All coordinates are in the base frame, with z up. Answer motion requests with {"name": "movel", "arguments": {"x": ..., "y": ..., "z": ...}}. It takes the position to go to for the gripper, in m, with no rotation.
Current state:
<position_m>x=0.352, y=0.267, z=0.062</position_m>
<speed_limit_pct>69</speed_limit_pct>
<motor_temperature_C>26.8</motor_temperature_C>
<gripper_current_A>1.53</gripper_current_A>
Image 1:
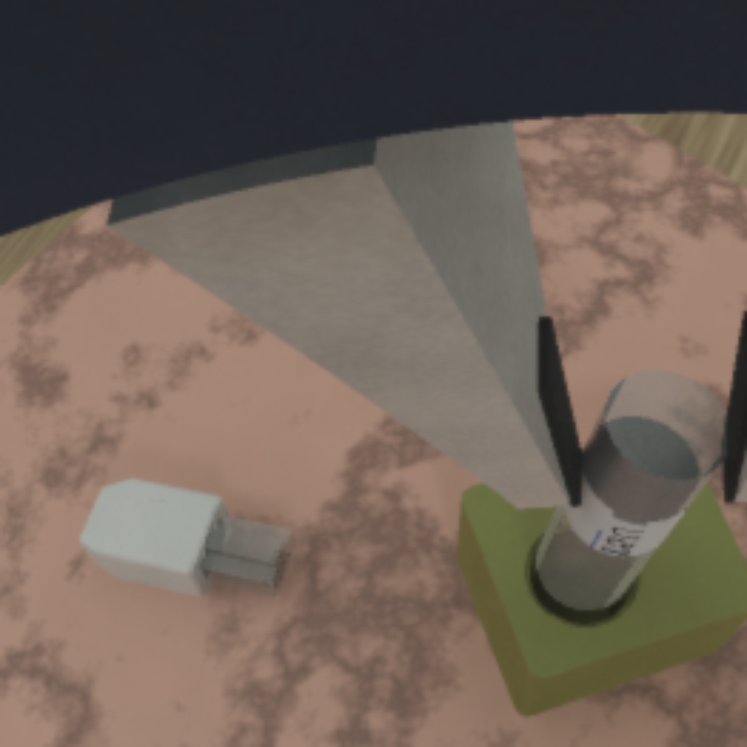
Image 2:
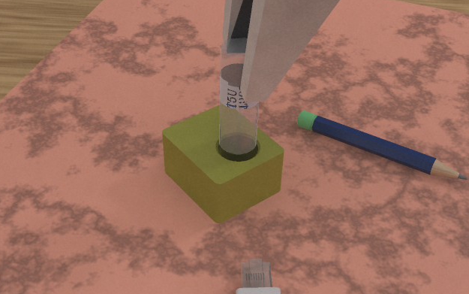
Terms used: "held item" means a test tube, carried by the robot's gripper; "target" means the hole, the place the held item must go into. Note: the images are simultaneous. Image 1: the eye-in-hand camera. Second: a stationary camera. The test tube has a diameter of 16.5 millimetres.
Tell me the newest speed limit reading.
69%
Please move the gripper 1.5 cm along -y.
{"name": "movel", "arguments": {"x": 0.352, "y": 0.252, "z": 0.062}}
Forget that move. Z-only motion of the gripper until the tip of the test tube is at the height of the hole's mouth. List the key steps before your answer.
Now at x=0.352, y=0.267, z=0.062
Move by x=0.000, y=0.000, z=-0.002
x: 0.352 + 0.000 = 0.352
y: 0.267 + 0.000 = 0.267
z: 0.062 - 0.002 = 0.060
Answer: {"name": "movel", "arguments": {"x": 0.352, "y": 0.267, "z": 0.060}}
